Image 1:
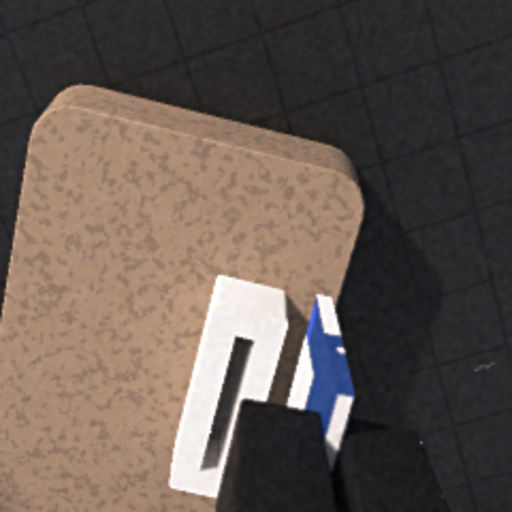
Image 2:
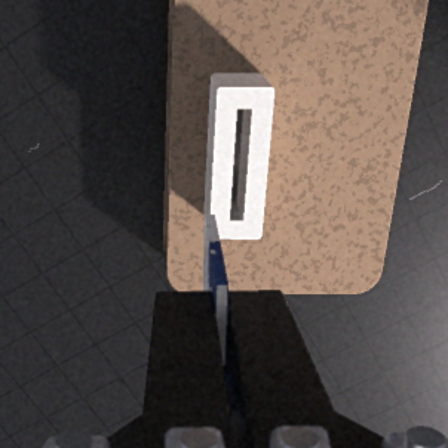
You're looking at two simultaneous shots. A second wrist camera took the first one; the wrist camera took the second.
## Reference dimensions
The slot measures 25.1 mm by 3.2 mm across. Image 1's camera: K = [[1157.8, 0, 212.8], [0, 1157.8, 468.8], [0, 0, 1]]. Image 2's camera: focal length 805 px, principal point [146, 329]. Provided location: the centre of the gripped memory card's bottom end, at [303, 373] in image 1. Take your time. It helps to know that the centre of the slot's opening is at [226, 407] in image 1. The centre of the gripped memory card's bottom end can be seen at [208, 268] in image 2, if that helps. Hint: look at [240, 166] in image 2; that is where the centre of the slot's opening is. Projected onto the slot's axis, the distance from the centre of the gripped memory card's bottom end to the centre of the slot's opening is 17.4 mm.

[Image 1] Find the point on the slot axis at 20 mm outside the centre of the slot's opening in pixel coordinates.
[222, 466]

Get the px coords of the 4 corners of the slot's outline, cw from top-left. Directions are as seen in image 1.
[235, 335], [255, 340], [217, 475], [199, 471]

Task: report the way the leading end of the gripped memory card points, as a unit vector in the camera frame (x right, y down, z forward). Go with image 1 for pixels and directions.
[0.00, -0.49, 0.87]

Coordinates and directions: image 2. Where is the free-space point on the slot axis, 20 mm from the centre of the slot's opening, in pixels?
[253, 198]

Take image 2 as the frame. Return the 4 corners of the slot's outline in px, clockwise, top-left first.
[237, 108], [252, 108], [243, 221], [229, 221]

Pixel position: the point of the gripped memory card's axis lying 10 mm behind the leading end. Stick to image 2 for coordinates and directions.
[211, 290]

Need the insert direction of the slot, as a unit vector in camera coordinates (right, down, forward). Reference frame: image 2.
[-0.03, -0.49, 0.87]

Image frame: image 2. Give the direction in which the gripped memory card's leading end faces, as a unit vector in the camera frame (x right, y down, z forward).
[0.00, -0.49, 0.87]

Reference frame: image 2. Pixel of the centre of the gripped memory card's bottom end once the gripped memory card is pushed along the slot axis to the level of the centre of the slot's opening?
[201, 236]

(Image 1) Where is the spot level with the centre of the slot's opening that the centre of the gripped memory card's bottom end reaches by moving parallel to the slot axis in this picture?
[299, 327]

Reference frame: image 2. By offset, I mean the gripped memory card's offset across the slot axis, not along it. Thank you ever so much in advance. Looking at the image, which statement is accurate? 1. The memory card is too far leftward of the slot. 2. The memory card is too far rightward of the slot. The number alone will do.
1

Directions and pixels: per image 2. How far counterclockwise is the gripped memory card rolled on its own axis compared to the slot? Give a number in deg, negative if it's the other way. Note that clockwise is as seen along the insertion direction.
+2

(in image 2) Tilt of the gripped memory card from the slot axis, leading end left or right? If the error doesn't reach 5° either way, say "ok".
ok

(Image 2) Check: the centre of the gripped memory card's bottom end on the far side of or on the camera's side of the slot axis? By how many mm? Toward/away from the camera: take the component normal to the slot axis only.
far side, 13 mm

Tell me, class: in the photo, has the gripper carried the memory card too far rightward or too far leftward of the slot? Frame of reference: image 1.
It has carried it too far rightward.

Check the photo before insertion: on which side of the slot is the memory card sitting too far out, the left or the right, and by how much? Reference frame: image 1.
The right, 12 mm
